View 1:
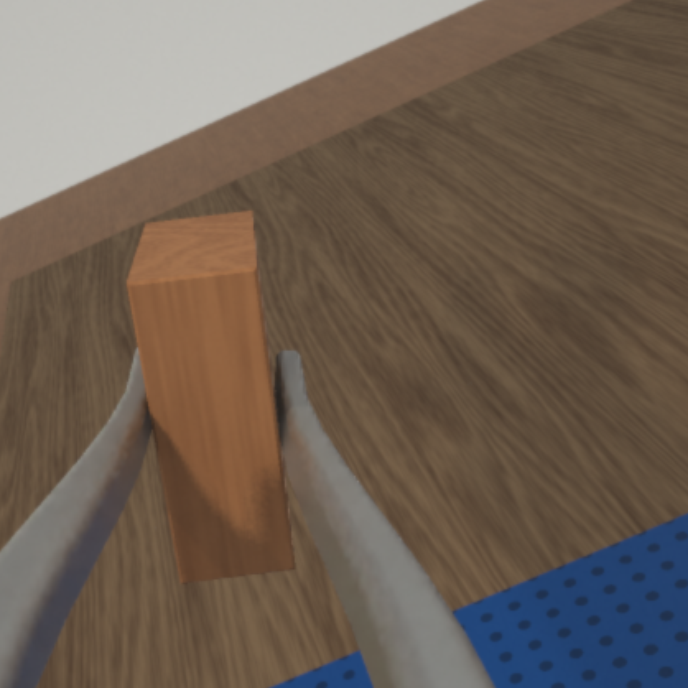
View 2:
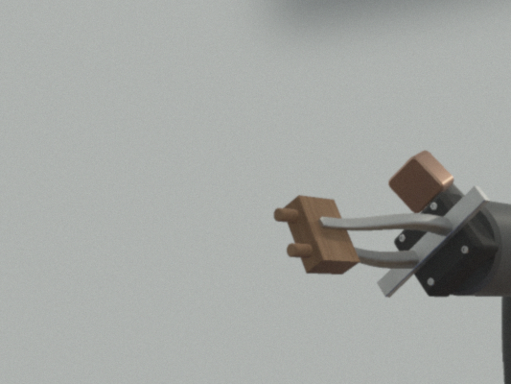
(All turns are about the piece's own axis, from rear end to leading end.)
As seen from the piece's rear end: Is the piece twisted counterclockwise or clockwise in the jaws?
Counterclockwise
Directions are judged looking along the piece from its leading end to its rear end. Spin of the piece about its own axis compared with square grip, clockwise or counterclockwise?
Clockwise
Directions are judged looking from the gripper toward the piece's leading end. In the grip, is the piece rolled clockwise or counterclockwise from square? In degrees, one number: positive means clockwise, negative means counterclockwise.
-10
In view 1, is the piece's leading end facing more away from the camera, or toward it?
Away
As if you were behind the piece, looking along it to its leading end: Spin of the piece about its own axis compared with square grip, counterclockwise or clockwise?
Counterclockwise
